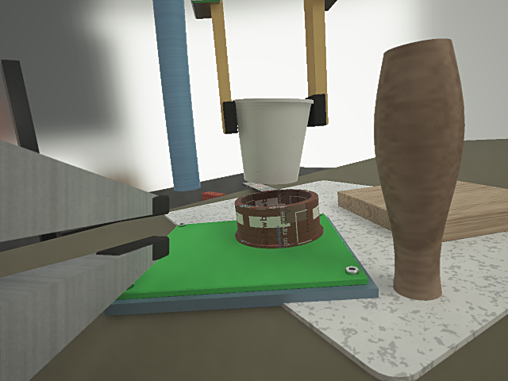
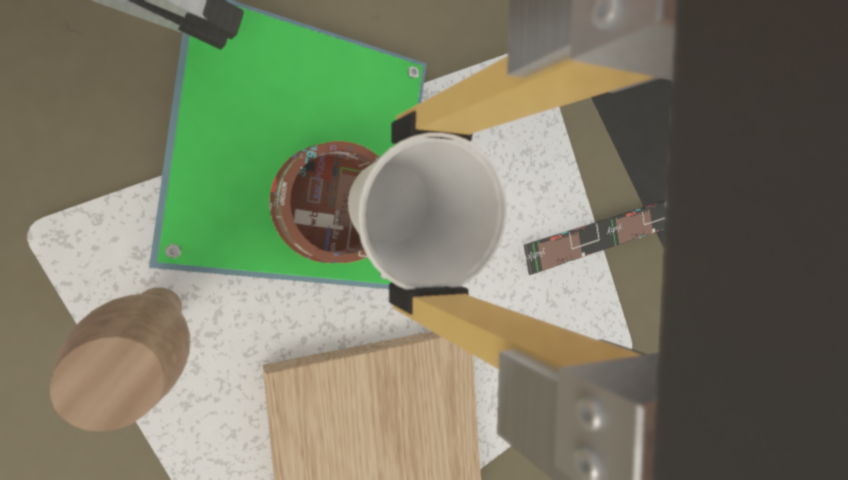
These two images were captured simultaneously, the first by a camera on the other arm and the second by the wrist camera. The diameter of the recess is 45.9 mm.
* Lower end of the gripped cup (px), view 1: (270, 179)
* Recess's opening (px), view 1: (275, 197)
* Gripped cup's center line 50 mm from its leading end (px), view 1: (272, 104)
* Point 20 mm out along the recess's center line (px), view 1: (273, 166)
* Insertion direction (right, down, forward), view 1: [0.10, 0.98, 0.18]
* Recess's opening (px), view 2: (343, 202)
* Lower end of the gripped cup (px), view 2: (390, 203)
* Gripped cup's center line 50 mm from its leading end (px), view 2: (434, 214)
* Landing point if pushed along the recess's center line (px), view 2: (382, 204)
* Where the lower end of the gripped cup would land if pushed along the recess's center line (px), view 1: (271, 192)
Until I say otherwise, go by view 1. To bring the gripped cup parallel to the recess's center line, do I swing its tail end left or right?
Left
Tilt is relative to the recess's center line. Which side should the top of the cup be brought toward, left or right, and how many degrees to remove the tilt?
Left, 6°
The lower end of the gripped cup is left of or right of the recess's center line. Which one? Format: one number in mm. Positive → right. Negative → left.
-2.3
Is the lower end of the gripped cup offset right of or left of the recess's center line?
Left
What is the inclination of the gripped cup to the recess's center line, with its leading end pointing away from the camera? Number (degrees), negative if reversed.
2
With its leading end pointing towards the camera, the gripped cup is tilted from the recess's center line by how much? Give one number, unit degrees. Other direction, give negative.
-2
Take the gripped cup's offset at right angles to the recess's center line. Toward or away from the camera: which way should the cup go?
Toward the camera
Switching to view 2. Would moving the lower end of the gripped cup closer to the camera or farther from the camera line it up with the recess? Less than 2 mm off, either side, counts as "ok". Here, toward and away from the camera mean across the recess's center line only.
Closer
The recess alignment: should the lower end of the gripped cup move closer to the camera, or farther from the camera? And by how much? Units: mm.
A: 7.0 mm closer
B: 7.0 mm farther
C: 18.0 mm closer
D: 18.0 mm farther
C
